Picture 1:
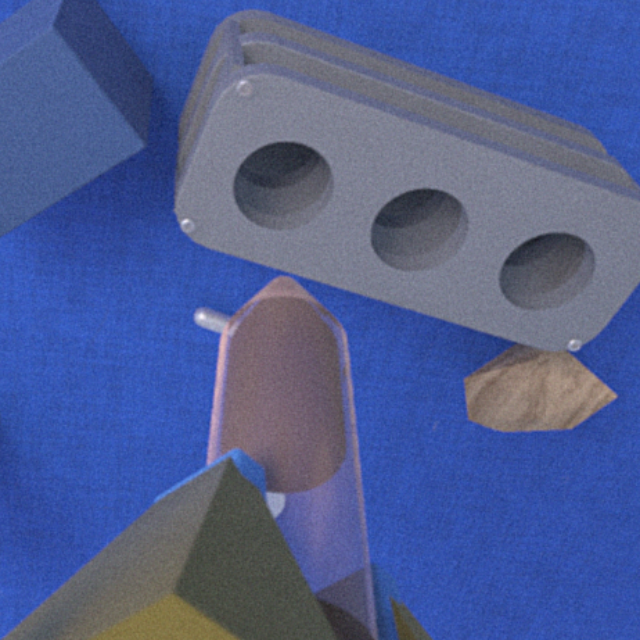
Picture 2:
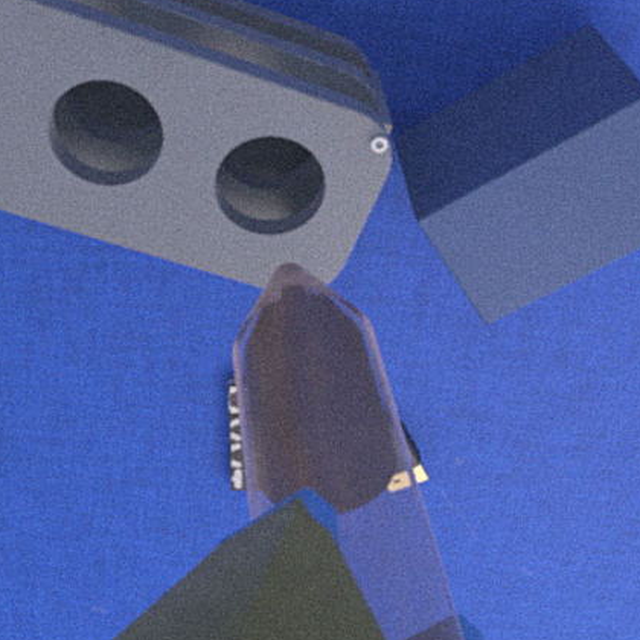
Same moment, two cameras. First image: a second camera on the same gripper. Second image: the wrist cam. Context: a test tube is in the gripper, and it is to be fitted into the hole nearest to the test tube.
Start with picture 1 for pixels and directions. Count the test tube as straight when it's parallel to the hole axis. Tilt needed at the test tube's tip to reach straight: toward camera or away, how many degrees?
Toward, 4°
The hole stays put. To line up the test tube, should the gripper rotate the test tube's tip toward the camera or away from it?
Rotate the tip 4° toward the camera.
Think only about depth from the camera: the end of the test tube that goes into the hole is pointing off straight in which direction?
Away from the camera
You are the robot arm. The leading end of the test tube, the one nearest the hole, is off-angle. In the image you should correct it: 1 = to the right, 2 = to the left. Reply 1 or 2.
2
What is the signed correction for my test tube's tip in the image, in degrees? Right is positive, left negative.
-5°
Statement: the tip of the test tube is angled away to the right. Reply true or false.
true
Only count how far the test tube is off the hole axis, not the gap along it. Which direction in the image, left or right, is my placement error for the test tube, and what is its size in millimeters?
Left, 3.8 mm
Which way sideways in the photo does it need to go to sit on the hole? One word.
right
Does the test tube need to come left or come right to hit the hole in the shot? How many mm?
Right, 3.8 mm
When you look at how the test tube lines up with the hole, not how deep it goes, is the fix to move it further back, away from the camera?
No
